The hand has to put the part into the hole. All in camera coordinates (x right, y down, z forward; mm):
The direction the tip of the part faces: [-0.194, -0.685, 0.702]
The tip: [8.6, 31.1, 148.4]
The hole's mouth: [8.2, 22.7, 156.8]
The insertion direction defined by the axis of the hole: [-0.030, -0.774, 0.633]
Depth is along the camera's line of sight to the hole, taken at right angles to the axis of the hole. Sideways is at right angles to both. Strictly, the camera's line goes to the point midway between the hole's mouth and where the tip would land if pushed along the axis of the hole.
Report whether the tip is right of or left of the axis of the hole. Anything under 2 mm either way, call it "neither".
neither
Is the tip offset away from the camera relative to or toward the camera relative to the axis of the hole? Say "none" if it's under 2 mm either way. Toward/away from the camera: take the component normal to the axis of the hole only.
none
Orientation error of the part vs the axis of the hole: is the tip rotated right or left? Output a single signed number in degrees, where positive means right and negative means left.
-10
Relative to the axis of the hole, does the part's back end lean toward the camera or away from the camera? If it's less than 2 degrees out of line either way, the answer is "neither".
toward
